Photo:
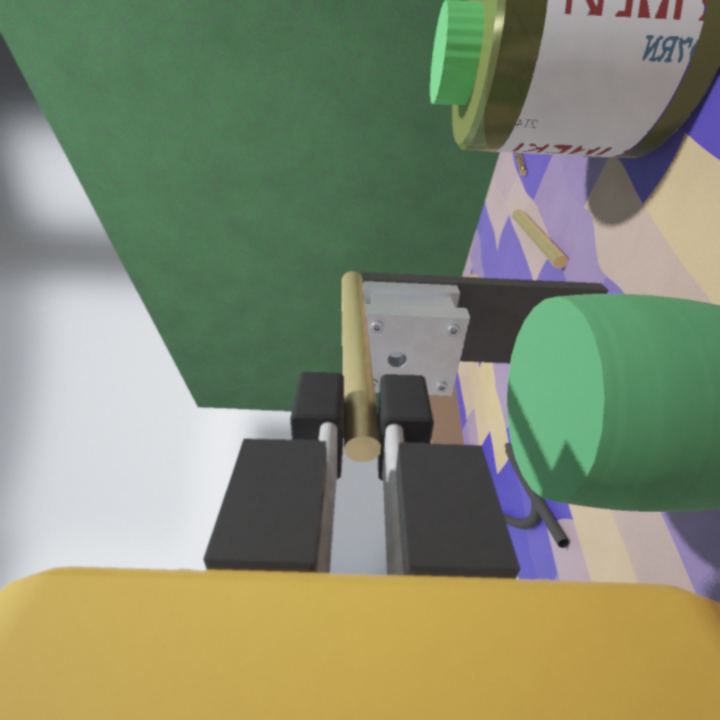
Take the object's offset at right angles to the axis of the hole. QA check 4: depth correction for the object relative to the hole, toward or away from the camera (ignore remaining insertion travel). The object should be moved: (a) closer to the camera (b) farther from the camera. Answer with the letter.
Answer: b
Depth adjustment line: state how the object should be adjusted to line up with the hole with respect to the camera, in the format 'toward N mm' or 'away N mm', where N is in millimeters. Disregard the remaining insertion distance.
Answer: away 37.7 mm
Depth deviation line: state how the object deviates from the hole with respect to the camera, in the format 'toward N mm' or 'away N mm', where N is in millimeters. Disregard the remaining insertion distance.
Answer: toward 37.7 mm
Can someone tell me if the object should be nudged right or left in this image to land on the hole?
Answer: It should be nudged right.
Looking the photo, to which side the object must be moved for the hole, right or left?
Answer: Right
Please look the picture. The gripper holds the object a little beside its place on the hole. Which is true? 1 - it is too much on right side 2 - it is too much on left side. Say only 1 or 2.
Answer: 2
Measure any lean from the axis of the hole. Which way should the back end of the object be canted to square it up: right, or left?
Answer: It should be canted left.
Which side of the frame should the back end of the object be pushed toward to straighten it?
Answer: Left
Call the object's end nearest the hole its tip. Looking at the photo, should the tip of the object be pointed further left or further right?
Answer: It should be pointed further right.
